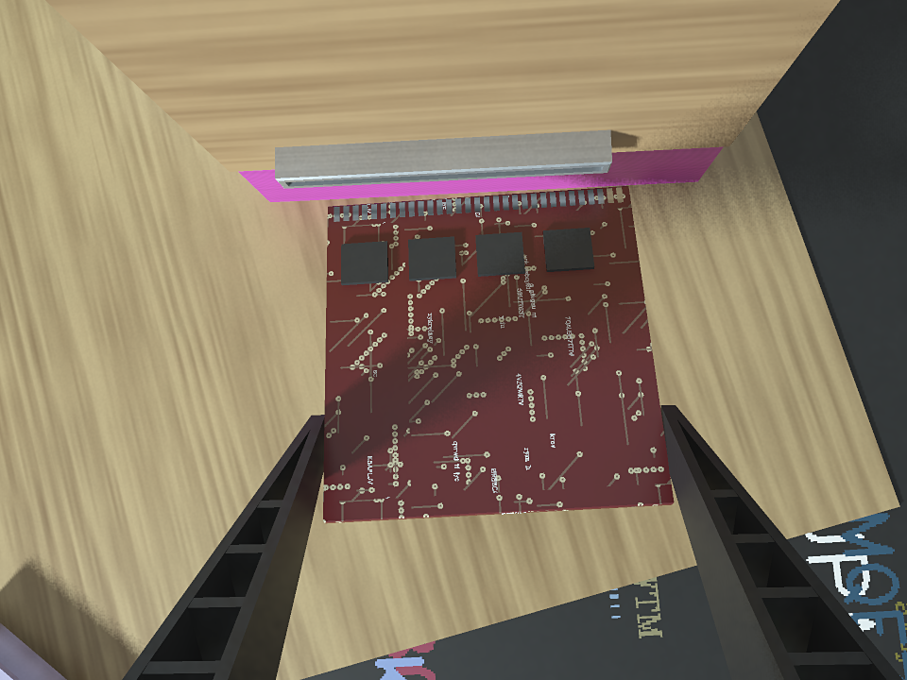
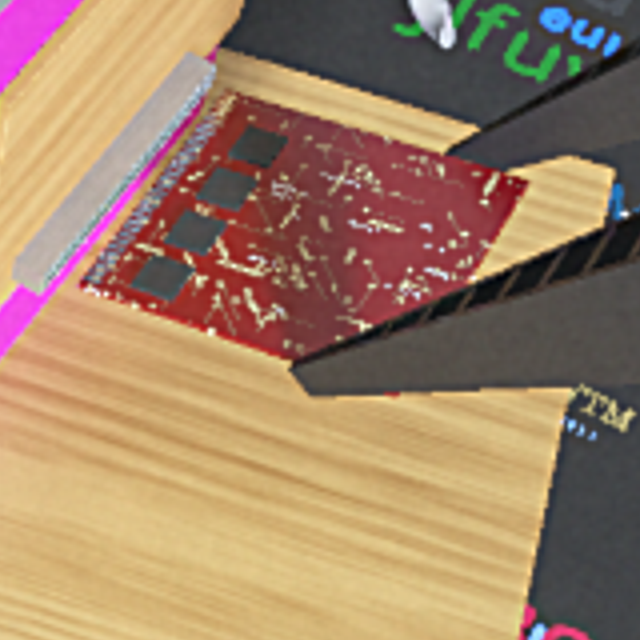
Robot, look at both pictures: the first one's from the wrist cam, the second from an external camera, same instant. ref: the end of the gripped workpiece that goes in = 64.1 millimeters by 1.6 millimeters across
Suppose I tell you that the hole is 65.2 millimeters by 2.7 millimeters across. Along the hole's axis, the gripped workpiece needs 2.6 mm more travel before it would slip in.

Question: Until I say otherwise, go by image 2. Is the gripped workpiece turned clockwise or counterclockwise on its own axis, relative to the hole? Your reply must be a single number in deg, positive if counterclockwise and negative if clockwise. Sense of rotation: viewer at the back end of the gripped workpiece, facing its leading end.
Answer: -1

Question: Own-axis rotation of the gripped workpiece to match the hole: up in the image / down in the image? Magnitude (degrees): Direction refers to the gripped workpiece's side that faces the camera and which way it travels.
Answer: 1° down

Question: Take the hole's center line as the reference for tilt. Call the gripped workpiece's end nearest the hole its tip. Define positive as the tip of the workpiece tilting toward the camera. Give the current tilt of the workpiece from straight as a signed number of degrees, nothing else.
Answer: -10

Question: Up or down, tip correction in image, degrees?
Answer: Up 11°

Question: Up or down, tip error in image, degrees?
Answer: Down 11°

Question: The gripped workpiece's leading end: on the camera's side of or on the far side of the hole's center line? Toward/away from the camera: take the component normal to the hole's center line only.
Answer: far side

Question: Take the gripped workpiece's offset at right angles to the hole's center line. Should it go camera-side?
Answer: Yes.

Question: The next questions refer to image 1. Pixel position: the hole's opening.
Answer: (442, 176)

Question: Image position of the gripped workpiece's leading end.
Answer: (477, 197)

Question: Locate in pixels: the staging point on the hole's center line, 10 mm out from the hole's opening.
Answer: (443, 224)

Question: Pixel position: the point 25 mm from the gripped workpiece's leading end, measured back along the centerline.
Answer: (483, 304)

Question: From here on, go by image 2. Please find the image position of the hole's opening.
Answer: (131, 177)

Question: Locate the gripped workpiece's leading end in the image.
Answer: (154, 185)

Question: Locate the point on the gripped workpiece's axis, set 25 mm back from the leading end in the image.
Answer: (266, 221)

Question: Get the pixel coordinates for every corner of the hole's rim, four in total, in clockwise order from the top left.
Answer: (211, 76), (209, 85), (46, 285), (48, 276)

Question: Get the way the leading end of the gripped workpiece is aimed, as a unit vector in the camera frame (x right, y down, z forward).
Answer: [-0.83, -0.24, 0.49]

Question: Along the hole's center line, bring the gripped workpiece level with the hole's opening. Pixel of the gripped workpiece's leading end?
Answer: (143, 179)

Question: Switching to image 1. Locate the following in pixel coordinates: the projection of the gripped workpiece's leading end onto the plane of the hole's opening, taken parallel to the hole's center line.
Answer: (476, 185)
